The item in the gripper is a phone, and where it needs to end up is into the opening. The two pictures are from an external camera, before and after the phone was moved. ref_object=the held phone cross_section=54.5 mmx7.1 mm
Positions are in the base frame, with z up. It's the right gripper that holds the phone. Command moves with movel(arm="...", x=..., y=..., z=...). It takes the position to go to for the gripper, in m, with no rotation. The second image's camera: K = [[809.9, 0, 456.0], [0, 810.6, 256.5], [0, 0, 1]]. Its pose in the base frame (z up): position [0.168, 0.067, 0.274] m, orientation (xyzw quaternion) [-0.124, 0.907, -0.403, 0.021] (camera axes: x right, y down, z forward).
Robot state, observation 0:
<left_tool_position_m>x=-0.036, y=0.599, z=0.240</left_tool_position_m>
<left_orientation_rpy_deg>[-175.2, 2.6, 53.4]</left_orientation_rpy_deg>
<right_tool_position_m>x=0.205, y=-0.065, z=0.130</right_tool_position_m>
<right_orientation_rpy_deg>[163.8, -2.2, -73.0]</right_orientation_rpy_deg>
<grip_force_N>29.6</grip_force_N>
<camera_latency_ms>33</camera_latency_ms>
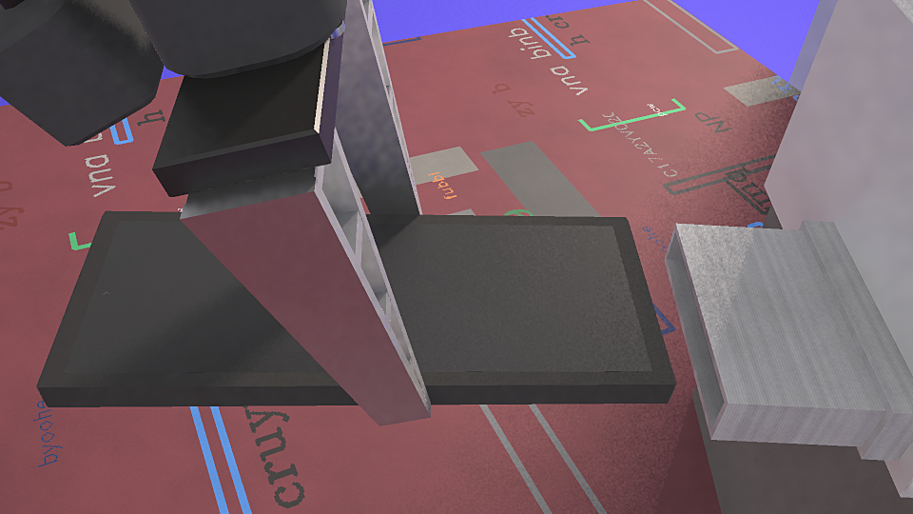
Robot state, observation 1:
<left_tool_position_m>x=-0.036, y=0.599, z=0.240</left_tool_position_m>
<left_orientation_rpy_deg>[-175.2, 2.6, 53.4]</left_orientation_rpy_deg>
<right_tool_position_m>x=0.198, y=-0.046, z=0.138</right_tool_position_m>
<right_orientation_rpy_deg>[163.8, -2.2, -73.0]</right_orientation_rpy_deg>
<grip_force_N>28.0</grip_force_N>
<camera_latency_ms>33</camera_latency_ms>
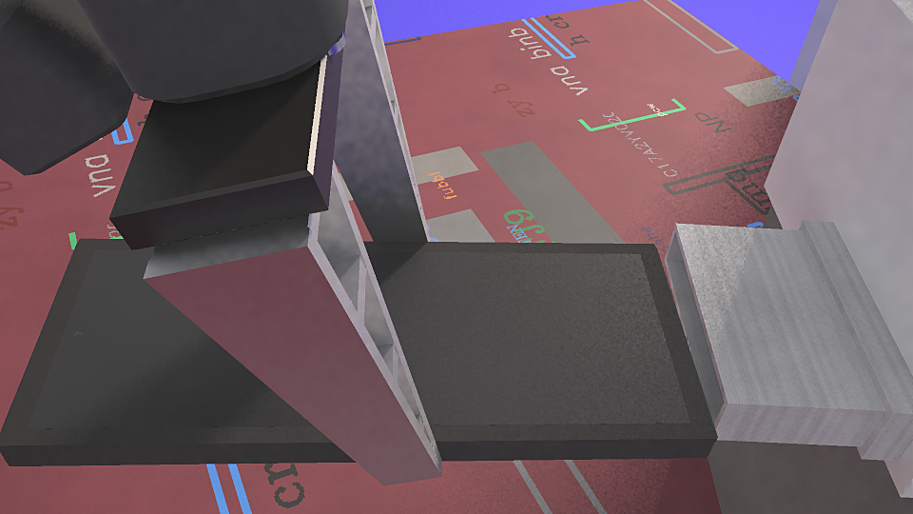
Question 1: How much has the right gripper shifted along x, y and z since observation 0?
x=-0.007, y=0.019, z=0.008
